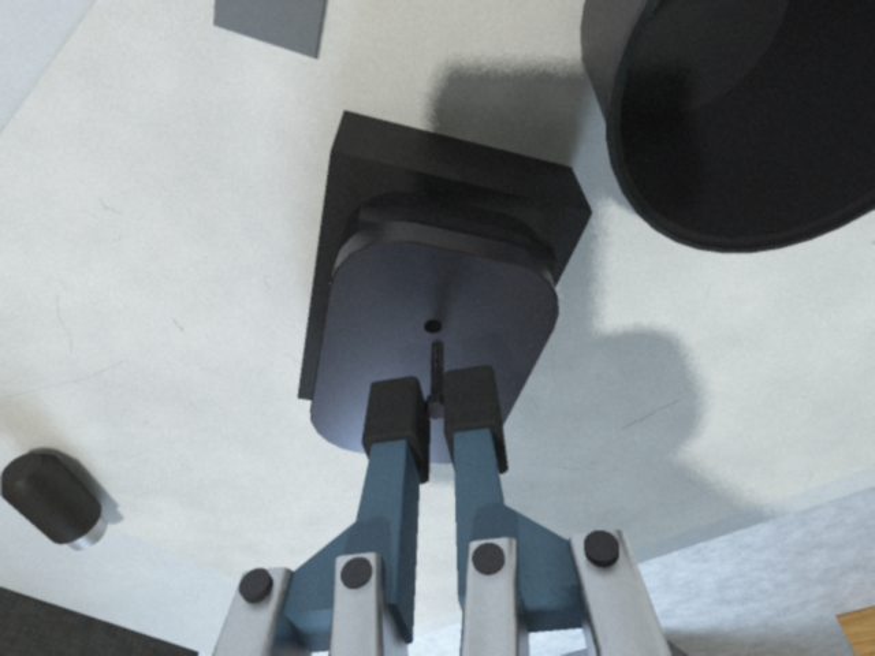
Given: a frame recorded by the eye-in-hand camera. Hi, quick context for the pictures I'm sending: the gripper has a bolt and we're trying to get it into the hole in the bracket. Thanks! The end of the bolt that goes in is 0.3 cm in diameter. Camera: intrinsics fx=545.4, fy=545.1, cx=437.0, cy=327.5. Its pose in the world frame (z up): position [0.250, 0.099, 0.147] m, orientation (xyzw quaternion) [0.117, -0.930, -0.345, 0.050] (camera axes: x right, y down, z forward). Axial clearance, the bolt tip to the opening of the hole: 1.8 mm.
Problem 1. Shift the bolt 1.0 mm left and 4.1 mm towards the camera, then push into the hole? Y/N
No. Tilt the bolt's tail end 6° away from the camera, pivoting on its tip. Then make that move, and guide it straight in.
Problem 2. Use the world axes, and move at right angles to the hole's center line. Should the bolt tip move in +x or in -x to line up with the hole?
+x
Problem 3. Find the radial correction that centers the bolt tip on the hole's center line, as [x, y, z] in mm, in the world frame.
[2.0, -3.7, 0.0]
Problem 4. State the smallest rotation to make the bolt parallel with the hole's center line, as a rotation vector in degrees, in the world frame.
[-5, -3, 0]
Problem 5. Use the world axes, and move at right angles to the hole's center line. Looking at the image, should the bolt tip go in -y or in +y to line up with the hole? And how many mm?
-y, 3.7 mm
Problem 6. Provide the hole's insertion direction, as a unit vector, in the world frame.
[0.00, 0.00, -1.00]
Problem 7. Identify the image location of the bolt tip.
(437, 344)
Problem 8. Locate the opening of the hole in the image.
(433, 326)
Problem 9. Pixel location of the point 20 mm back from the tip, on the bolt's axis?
(436, 401)
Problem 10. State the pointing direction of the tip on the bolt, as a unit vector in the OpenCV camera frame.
[0.01, -0.57, 0.82]
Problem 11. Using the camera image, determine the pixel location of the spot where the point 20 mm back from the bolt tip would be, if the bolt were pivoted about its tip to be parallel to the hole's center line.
(438, 407)
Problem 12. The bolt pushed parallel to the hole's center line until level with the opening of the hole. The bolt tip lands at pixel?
(437, 339)
